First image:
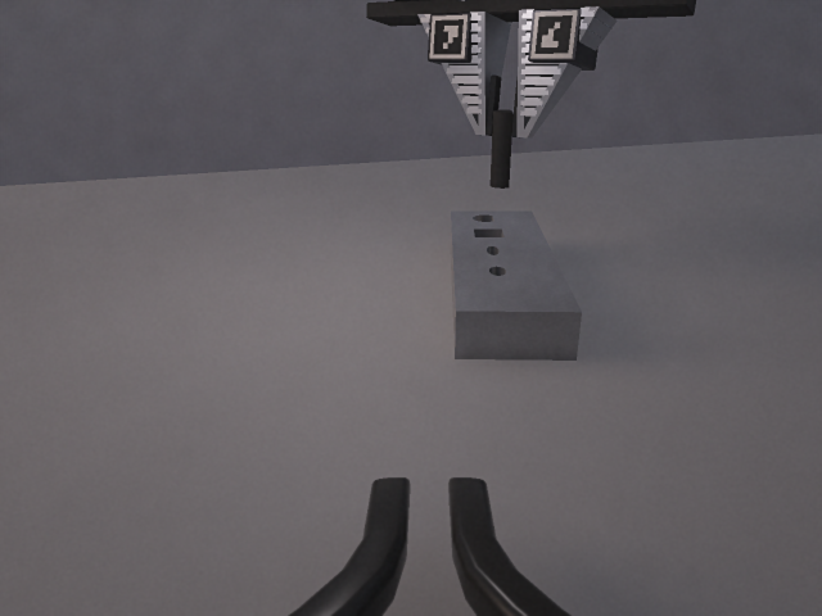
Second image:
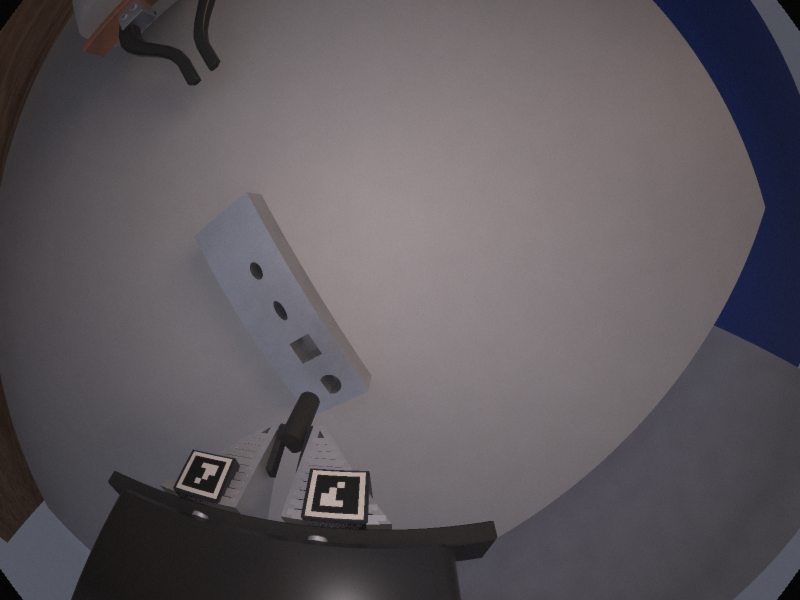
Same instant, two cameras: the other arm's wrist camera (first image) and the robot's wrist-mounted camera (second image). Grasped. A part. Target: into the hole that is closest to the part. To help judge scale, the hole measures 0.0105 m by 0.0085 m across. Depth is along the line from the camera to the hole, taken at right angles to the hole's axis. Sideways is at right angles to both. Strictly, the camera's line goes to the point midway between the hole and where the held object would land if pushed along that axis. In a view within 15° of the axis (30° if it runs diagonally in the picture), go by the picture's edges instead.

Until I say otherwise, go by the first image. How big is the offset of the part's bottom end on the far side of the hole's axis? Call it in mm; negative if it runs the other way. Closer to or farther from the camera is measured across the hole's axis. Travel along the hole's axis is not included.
-3
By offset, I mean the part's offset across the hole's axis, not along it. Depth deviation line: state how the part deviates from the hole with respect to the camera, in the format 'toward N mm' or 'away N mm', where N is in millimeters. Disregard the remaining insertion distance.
toward 3 mm
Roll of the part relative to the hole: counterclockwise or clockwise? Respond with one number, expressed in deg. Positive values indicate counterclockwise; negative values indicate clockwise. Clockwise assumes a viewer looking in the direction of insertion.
2
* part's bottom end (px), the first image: [501, 185]
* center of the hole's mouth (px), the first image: [485, 218]
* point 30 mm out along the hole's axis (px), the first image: [488, 145]
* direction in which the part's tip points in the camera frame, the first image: [0.00, 0.91, 0.41]
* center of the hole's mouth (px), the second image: [330, 384]
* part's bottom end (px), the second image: [309, 400]
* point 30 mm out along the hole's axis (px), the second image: [315, 422]
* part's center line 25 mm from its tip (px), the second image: [293, 436]
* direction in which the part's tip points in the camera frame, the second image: [-0.01, -0.25, 0.97]
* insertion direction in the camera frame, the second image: [-0.01, -0.25, 0.97]
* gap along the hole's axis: 15 mm
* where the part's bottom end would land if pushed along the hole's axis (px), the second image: [317, 383]
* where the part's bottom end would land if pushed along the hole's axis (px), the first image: [499, 220]
